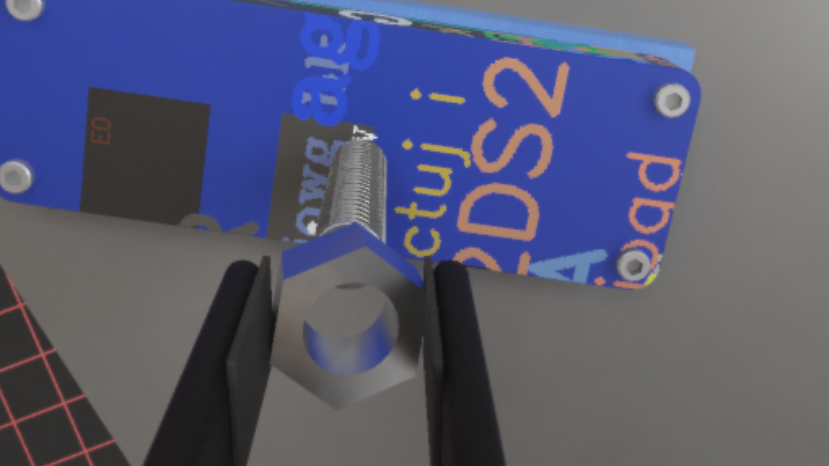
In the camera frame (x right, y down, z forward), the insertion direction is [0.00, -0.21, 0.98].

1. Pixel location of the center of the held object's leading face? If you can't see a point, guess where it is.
(342, 296)
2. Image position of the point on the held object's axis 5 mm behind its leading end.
(347, 314)
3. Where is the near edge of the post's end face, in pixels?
(352, 223)
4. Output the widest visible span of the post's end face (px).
73
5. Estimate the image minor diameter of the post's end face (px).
67
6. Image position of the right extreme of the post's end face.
(384, 261)
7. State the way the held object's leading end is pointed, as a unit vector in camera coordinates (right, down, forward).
[-0.17, -0.12, 0.98]
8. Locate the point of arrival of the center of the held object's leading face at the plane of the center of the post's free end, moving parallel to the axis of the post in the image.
(347, 257)
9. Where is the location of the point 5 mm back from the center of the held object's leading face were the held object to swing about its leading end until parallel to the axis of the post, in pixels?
(339, 318)
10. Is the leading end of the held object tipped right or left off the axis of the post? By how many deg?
9° left
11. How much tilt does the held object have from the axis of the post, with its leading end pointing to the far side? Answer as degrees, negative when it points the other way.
6
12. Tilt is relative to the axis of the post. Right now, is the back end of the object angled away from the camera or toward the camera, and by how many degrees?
Toward the camera, 6 degrees
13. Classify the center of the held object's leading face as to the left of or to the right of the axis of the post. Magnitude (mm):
0.0 mm
